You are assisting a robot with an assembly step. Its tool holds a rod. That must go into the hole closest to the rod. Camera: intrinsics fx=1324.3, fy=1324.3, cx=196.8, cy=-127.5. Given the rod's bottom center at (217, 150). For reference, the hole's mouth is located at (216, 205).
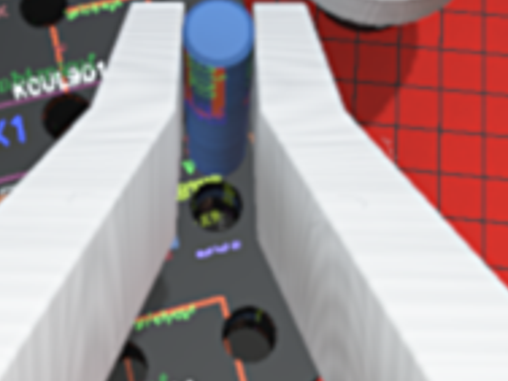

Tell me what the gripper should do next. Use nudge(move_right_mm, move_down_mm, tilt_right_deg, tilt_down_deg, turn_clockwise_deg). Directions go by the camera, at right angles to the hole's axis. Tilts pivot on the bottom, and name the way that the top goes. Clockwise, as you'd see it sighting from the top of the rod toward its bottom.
nudge(0.0, 0.1, 0, 0, 0)
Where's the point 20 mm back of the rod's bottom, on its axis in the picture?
(217, 106)
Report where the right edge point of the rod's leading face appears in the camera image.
(241, 150)
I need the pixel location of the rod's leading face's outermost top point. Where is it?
(216, 126)
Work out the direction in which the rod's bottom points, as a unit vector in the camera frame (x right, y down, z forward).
[0.01, 0.47, 0.88]
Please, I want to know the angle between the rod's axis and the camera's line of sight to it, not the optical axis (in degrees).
16
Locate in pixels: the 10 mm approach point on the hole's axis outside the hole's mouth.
(216, 190)
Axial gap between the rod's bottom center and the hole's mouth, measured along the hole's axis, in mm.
Unclear when looking along the axis: about 15 to 39 mm. A look from the side would settle it.
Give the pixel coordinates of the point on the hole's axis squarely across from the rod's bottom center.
(217, 150)
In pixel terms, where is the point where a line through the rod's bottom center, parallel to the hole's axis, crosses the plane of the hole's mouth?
(216, 205)
